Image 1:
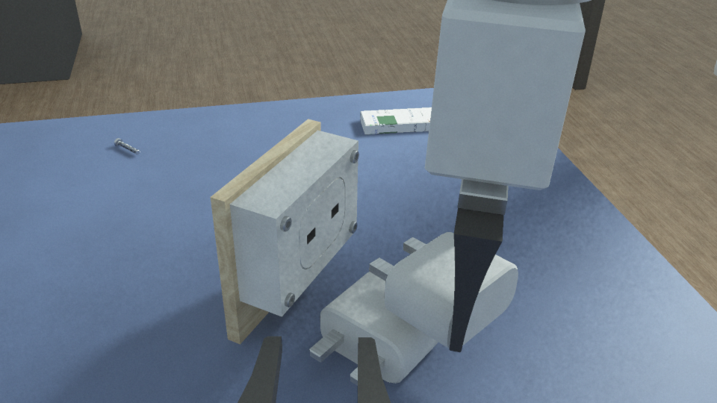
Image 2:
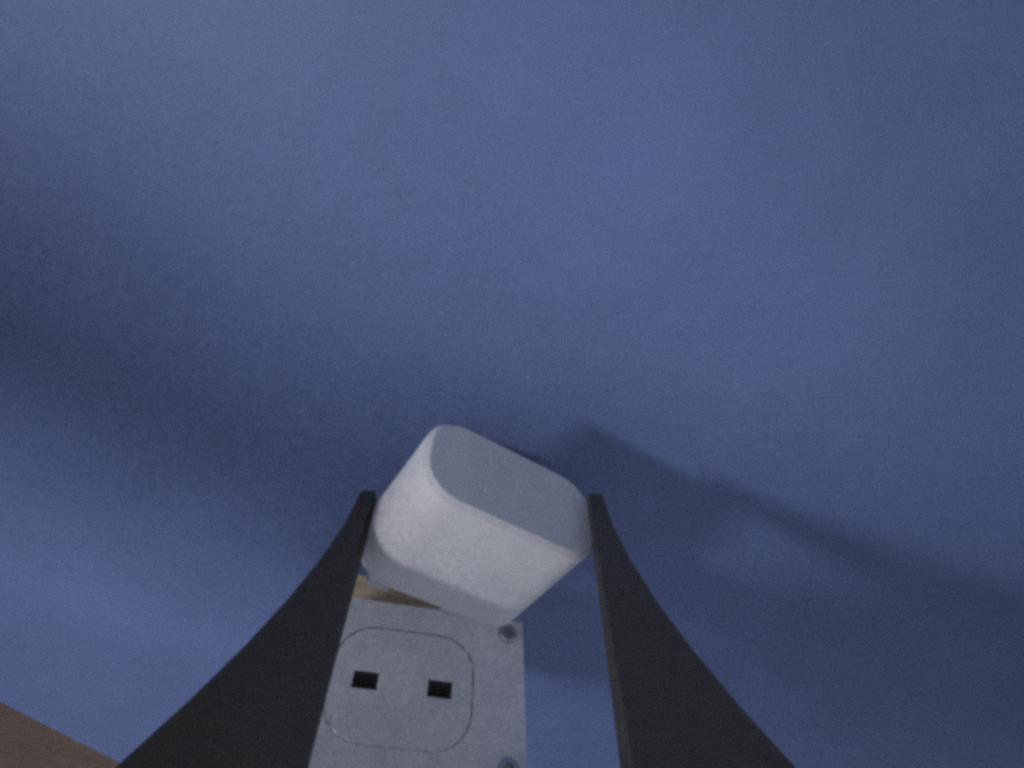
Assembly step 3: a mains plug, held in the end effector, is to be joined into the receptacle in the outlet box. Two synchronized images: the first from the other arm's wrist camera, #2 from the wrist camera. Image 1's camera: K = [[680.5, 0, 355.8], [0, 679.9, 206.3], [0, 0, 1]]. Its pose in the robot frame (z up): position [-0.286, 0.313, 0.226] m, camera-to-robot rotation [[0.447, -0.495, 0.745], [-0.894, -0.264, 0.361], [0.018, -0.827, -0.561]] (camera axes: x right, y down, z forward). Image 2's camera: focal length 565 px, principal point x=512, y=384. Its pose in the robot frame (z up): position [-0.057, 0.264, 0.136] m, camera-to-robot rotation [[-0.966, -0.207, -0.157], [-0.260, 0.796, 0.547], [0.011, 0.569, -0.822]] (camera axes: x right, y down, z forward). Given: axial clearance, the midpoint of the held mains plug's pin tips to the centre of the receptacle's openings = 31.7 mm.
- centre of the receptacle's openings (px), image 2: x=402, y=684
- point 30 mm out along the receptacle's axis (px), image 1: x=384, y=241
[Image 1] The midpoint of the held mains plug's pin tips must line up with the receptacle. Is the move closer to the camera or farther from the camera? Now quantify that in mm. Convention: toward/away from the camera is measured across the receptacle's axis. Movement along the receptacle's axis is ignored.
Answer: closer, 7.5 mm
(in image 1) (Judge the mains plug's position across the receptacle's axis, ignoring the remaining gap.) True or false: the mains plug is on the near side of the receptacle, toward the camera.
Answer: False
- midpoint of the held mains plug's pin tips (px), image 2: x=413, y=596
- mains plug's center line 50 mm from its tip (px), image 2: x=513, y=489
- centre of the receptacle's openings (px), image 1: x=323, y=222
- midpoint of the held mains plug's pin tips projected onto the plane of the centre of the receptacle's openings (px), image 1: x=327, y=233
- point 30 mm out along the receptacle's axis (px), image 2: x=420, y=627
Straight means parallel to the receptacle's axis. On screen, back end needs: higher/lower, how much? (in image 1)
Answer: Higher, 10°
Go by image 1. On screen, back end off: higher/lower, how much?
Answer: Lower, 10°
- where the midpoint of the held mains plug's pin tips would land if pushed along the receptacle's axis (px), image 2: x=396, y=657
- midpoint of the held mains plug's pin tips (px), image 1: x=390, y=253
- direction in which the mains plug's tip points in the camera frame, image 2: [-0.55, 0.68, 0.49]
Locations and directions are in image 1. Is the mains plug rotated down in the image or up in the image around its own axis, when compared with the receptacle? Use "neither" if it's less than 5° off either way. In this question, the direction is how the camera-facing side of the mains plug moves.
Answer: neither
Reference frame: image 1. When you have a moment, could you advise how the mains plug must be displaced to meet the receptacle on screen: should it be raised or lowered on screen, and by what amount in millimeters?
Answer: Raised, 4.0 mm
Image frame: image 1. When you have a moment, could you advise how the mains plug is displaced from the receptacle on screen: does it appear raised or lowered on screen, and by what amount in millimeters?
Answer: Lowered, 4.0 mm
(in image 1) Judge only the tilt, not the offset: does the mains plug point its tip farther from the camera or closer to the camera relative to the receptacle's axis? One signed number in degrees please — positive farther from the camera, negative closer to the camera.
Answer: 15
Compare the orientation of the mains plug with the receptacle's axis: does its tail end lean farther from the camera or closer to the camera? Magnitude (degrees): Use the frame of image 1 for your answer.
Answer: closer, 15°
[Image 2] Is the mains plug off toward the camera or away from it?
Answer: away
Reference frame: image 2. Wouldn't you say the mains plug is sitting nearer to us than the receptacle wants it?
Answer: No
